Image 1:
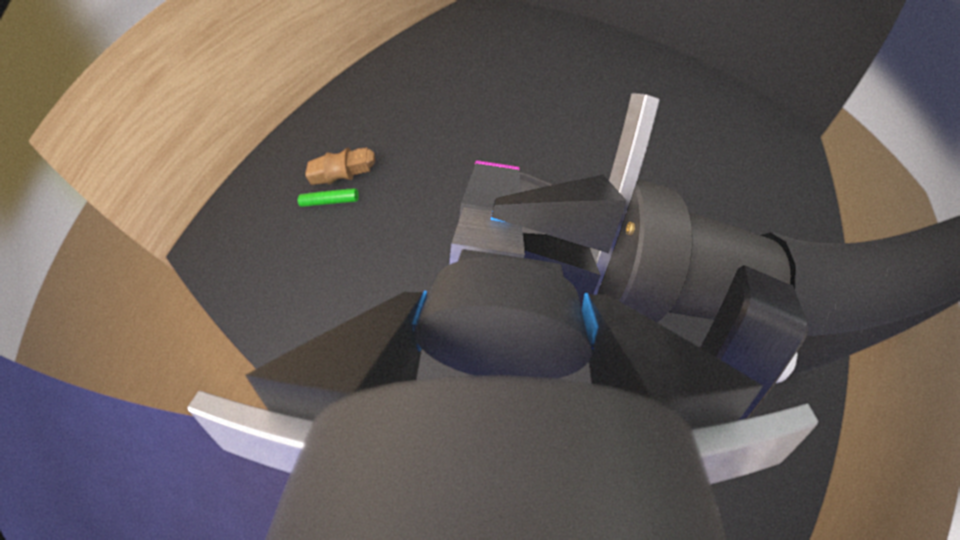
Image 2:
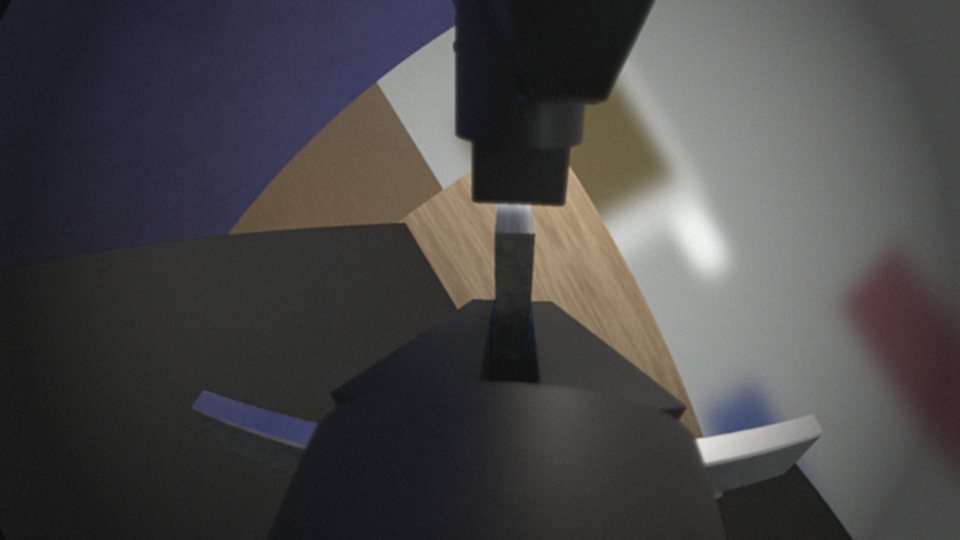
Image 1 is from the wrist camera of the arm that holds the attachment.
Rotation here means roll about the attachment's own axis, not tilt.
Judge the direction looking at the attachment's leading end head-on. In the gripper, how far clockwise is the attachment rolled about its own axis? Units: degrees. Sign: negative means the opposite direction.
-8
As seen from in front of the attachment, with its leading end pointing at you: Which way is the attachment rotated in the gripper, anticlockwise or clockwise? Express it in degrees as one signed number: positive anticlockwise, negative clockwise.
8
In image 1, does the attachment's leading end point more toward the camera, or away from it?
away
